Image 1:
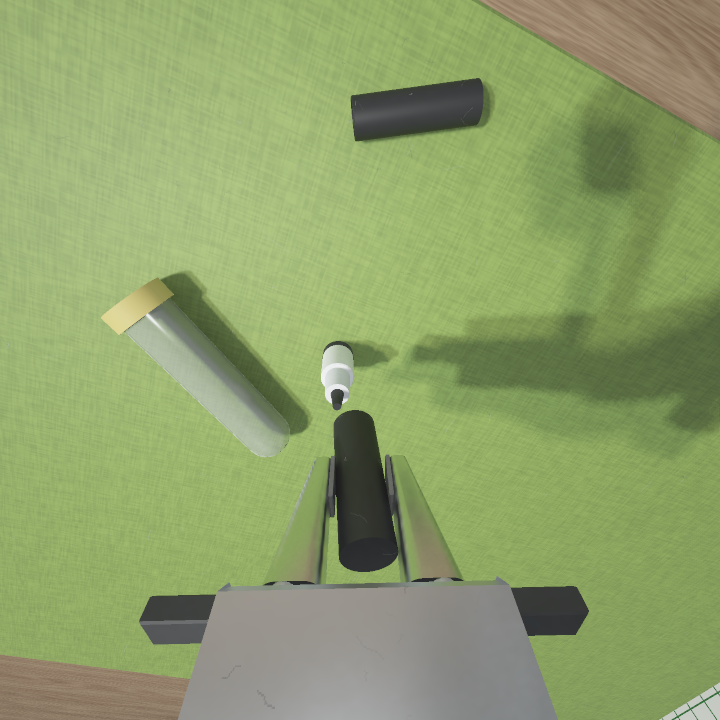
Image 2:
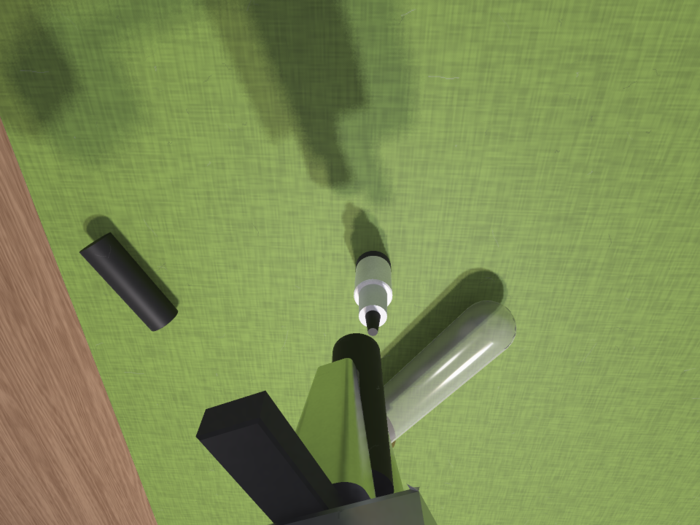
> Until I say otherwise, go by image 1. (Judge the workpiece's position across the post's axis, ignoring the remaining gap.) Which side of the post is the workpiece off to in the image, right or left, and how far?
Right, 7.1 mm
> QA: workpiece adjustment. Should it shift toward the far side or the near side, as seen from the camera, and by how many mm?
Far side, 3.5 mm
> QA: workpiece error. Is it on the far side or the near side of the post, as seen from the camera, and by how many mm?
Near side, 3.5 mm
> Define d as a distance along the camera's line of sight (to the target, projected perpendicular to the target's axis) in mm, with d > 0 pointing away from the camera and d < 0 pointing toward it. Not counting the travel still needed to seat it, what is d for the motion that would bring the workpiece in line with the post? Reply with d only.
3.5
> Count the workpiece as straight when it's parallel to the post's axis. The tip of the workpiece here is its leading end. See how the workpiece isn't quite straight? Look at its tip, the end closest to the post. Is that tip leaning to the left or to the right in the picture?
Left
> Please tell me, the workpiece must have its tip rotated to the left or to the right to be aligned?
To the right.
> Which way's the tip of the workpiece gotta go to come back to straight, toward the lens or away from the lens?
Away
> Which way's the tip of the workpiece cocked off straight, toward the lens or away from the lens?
Toward
